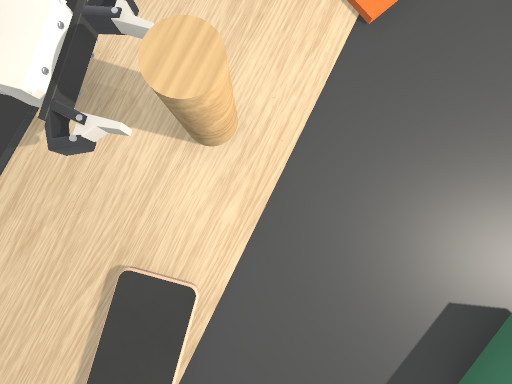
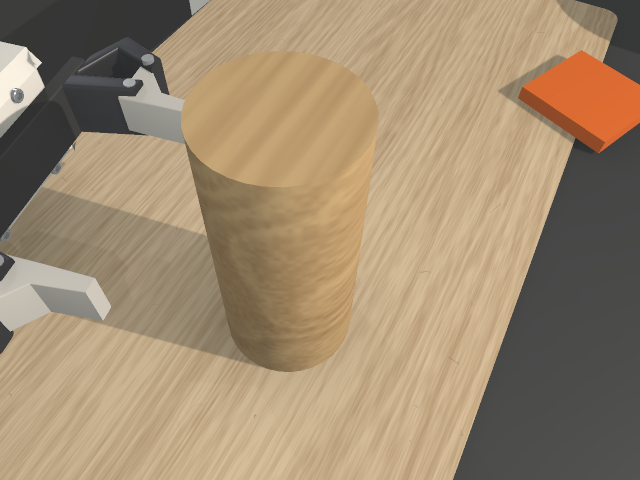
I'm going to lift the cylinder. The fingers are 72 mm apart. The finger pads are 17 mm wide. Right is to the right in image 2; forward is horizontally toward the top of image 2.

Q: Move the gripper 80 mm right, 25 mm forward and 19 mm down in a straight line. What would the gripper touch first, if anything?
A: The cylinder
